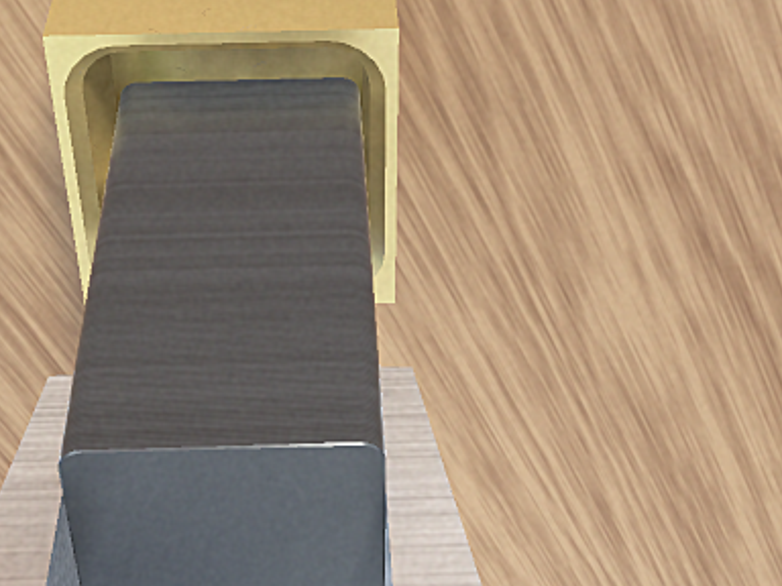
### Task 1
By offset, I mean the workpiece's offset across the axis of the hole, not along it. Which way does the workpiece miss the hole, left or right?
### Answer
right

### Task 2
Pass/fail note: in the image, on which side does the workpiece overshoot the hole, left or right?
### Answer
Right
